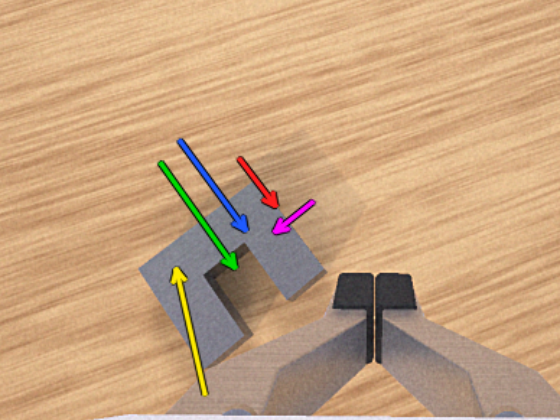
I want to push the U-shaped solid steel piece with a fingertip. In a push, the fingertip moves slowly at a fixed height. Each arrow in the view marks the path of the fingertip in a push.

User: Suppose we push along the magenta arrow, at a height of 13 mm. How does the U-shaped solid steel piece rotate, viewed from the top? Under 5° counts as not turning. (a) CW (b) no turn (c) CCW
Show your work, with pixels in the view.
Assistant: The push goes from [312, 202] to [275, 231].
In the view, it goes mostly left.
The center of mass is at [232, 265].
The push's line passes through the center of mass.
Pushing left, through the center of mass, slides it with almost no turn.
Answer: b
